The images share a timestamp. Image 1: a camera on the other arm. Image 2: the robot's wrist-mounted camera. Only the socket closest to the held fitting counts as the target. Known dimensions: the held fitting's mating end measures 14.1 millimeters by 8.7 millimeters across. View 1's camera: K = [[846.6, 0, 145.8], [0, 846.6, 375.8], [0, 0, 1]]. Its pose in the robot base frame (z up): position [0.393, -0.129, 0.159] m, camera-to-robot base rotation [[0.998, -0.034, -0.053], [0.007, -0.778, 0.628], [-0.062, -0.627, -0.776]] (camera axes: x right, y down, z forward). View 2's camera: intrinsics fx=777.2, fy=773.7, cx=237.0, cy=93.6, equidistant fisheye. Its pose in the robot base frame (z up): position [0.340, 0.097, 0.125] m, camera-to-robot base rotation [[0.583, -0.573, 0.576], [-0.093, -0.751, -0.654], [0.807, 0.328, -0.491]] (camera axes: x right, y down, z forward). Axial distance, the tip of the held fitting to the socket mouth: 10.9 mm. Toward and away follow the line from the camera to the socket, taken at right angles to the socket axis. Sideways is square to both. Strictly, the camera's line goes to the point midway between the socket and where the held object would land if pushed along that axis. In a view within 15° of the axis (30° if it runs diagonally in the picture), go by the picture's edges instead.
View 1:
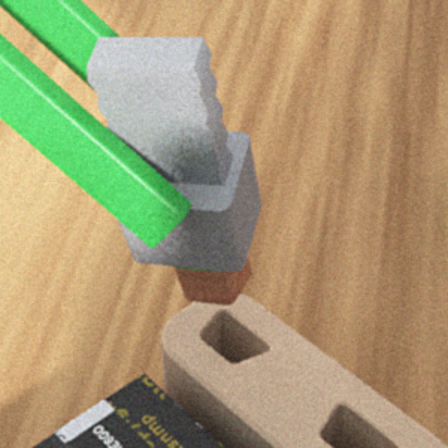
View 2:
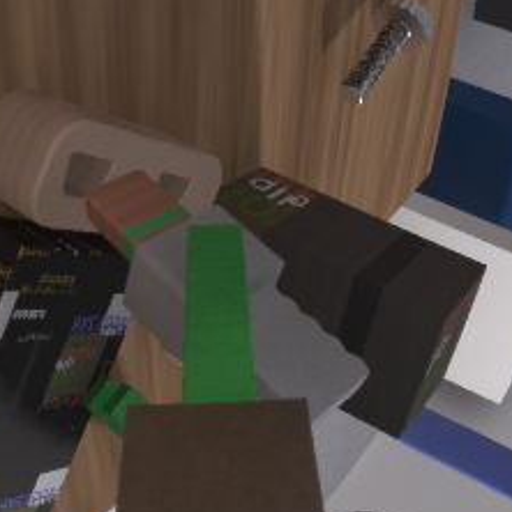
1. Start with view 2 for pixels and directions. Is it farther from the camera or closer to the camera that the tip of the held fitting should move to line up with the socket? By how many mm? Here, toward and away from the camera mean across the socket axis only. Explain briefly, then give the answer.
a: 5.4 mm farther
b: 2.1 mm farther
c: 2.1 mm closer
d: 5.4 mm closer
View 2: tip at (110, 195), socket at (87, 177)
View 1: tip at (213, 286), socket at (231, 338)
Let g be the gap along the axis, d the offset away from view 2's camera, and s the offset downward in view 2
s ≈ 0.9 mm
In view 2 it looks 5.5 mm out along the axis: 0.8 g + 0.6 d = 5.5
In view 1 it looks 10.2 mm out along the axis: 0.66 g - 0.63 d - 0.41 s = 10.2
Solving: g = 10.9 mm, d = -5.4 mm
So: a
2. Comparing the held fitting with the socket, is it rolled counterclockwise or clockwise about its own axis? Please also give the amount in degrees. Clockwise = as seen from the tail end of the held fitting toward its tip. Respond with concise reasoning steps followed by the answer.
Across its tip, its midline runs from (82, 207) to (136, 183)
Matched to the socket, that would run from (89, 192) to (129, 198)
So it's rolled about 33° counterclockwise
So: counterclockwise, 33 degrees
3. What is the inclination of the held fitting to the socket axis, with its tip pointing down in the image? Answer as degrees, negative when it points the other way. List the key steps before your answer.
Tip at (110, 195)
50 mm back along its center line: (302, 375)
If it were straight, that would be at (338, 315)
The difference has a component of 70.6 px down in the image
At about 6.08 px/mm, that's 70.6 / 6.08 = 11.6 mm
Its tail end leans asin(11.6 / 50) = 13° that way, so its tip points up in the image
So: -13
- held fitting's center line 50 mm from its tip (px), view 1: (156, 93)
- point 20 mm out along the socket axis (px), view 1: (233, 266)
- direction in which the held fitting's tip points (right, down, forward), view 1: [0.24, 0.48, 0.85]
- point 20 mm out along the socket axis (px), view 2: (161, 217)
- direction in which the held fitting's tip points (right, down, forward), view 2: [-0.70, -0.54, 0.47]
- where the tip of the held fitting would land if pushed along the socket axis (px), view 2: (70, 173)
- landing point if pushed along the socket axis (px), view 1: (213, 323)
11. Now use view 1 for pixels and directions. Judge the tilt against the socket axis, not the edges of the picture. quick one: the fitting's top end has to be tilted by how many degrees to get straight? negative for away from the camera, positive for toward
-10°
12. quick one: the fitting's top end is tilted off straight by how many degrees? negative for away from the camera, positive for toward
+10°
